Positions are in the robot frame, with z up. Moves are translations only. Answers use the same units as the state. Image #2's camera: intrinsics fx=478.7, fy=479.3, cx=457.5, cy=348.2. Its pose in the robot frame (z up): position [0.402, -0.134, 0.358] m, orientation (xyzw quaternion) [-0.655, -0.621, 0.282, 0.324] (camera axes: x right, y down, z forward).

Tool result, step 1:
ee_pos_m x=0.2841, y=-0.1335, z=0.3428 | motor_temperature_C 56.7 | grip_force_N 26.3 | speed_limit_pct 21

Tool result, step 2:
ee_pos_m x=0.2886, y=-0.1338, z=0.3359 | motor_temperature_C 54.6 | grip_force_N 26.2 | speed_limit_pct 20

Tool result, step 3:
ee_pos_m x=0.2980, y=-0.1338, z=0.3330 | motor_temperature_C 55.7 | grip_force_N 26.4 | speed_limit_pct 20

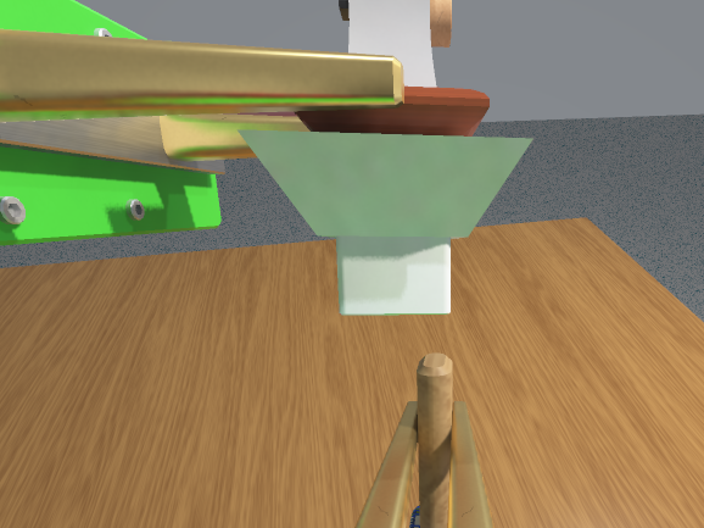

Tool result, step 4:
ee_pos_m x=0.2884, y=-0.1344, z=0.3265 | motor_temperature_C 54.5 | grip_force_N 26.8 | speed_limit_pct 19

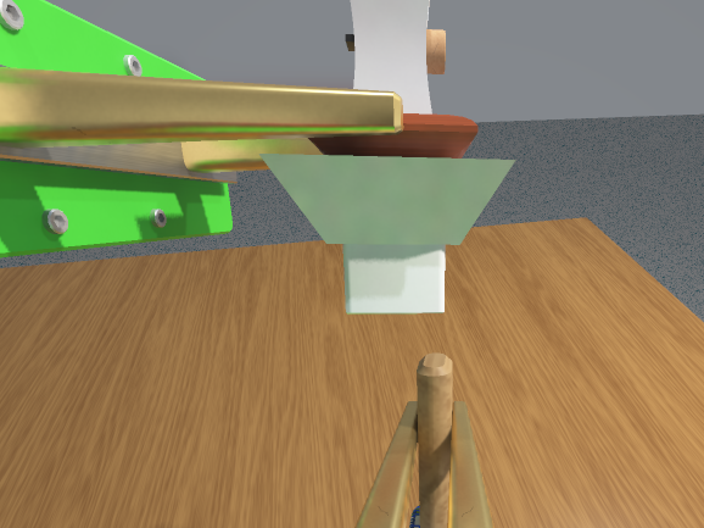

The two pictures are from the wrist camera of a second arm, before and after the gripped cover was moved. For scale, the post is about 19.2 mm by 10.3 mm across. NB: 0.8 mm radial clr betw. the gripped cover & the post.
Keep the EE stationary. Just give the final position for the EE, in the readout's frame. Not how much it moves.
x=0.2884, y=-0.1344, z=0.3265
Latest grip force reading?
26.8 N
